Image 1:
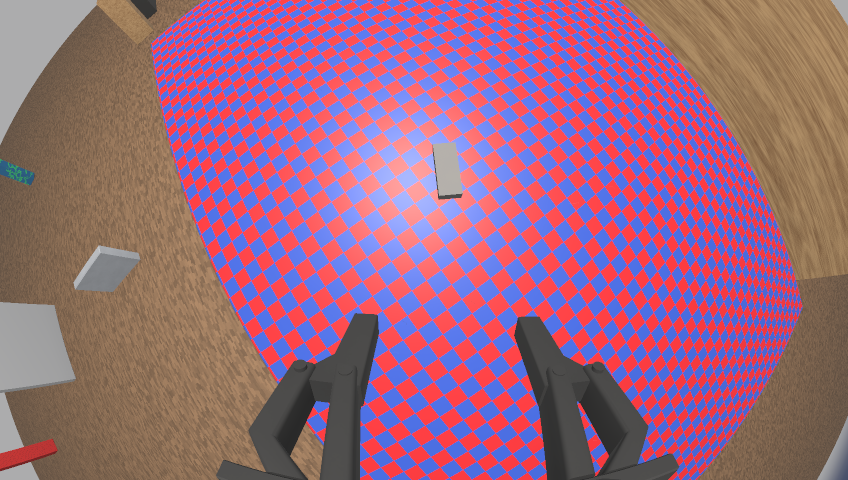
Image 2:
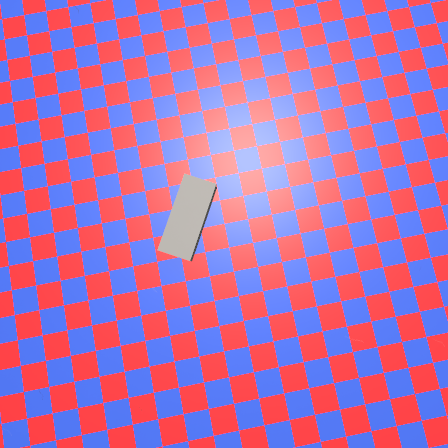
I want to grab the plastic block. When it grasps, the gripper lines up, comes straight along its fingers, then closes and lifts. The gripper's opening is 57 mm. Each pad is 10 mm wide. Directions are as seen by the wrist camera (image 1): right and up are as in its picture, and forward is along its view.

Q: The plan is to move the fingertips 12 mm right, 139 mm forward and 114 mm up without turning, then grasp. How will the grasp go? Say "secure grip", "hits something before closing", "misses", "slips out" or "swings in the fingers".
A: misses

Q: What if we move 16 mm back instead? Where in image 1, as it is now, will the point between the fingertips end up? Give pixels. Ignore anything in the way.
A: (451, 339)

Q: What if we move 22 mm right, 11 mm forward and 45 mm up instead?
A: (497, 217)

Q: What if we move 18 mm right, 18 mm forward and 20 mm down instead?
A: (482, 355)

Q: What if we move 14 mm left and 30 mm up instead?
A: (413, 254)

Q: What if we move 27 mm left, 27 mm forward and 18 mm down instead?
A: (389, 346)

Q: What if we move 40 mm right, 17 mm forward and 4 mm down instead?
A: (528, 323)

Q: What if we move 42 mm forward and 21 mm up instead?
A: (442, 266)

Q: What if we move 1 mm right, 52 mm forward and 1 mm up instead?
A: (442, 300)
